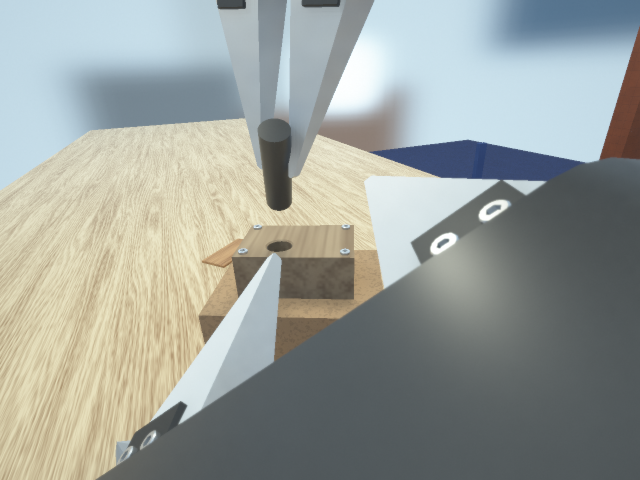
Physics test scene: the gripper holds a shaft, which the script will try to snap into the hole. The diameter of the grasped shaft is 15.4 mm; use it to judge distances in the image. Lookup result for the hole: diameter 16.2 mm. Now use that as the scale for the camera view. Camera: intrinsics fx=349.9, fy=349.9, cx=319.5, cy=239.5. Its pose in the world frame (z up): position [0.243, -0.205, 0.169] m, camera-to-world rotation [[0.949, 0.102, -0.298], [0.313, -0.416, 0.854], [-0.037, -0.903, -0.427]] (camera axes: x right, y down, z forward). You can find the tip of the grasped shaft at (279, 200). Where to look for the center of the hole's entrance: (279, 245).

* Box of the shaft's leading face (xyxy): [266, 189, 292, 210]
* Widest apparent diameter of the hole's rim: 25 px
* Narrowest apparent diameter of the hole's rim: 11 px
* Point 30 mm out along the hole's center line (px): (275, 200)
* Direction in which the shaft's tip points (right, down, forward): [-0.06, 0.49, 0.87]
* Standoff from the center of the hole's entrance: 31 mm
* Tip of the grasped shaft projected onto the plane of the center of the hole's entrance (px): (283, 246)
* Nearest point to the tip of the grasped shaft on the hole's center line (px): (275, 199)
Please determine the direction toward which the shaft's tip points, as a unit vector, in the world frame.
[-0.26, 0.52, -0.82]
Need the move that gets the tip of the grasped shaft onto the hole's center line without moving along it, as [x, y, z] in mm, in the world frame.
[-3.1, 0.7, 0.0]
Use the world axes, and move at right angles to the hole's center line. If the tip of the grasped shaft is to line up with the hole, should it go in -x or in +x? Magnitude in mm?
3 mm -x
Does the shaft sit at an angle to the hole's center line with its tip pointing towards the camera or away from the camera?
Away
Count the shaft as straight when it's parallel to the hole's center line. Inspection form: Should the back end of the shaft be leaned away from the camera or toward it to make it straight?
The back end should be leaned 35.4° away from the camera.
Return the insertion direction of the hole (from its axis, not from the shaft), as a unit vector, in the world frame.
[0.00, 0.00, -1.00]
